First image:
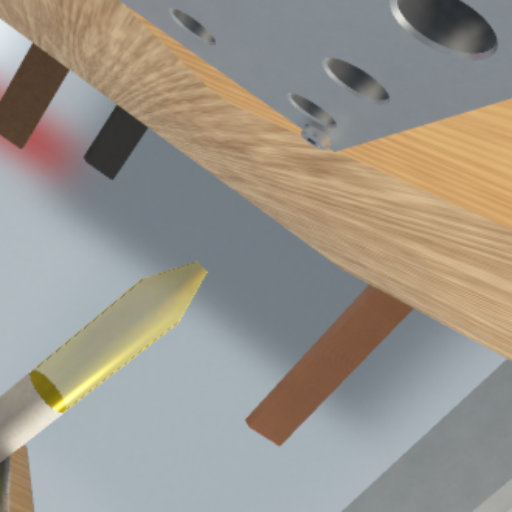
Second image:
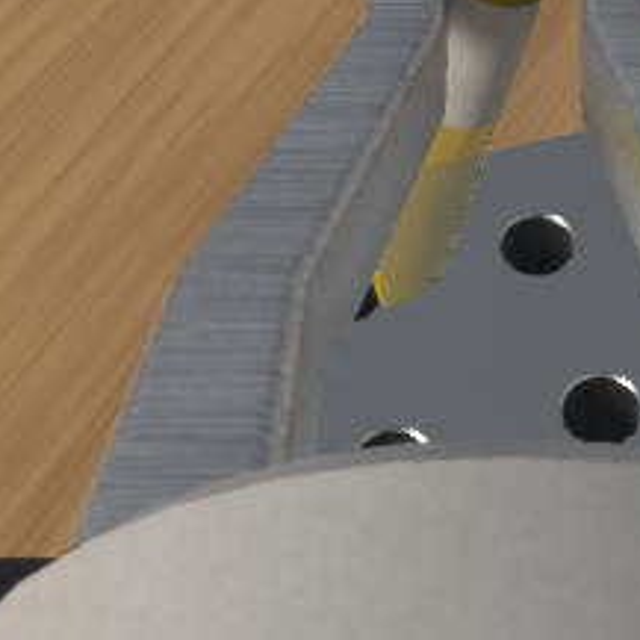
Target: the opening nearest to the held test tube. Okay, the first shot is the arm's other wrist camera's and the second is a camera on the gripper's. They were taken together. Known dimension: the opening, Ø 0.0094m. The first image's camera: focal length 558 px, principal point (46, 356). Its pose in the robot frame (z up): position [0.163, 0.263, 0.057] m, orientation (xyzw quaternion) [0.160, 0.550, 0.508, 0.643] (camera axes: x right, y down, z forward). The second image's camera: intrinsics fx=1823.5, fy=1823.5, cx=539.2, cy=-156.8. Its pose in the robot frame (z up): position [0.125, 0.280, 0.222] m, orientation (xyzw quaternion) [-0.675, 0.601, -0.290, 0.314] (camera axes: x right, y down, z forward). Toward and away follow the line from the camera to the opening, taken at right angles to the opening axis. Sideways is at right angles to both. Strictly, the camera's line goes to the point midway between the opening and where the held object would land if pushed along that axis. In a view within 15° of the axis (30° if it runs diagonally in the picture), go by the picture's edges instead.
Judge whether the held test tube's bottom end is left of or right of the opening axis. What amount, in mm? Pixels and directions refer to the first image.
left, 1 mm
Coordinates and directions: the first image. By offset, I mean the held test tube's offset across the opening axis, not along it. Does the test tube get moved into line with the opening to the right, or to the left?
right
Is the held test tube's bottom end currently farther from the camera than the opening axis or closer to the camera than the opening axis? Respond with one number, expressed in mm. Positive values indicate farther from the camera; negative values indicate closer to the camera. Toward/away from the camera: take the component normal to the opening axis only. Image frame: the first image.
0
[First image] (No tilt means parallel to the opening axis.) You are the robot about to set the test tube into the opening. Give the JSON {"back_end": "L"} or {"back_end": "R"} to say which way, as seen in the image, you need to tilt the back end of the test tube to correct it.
{"back_end": "R"}
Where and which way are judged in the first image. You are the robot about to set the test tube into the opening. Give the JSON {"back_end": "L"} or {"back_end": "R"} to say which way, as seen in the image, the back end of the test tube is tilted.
{"back_end": "L"}
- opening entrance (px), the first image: (355, 81)
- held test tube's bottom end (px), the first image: (202, 266)
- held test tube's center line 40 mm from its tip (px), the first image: (12, 419)
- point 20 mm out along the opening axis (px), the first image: (253, 211)
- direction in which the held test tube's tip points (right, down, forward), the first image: [0.73, -0.61, -0.30]
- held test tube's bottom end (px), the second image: (389, 300)
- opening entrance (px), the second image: (392, 465)
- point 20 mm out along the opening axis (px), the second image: (385, 362)
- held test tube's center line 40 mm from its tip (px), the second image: (479, 31)
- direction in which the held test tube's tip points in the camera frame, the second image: [-0.26, 0.77, 0.59]
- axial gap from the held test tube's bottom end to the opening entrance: 30 mm
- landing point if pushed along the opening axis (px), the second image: (399, 461)
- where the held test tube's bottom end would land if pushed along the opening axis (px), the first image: (349, 78)
